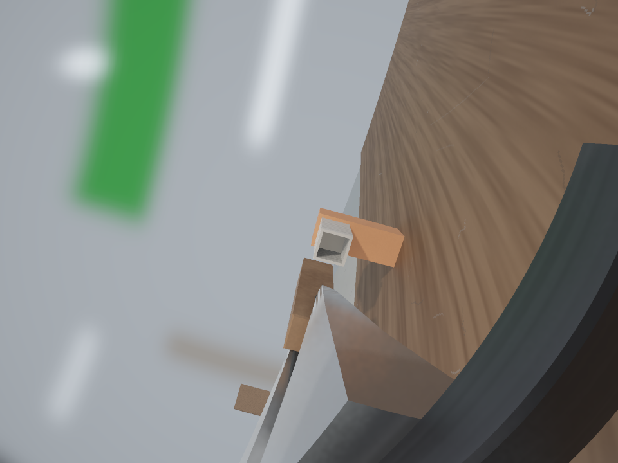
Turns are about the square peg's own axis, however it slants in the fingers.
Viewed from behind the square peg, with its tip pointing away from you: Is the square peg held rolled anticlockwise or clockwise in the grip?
anticlockwise
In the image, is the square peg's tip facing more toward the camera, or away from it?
away
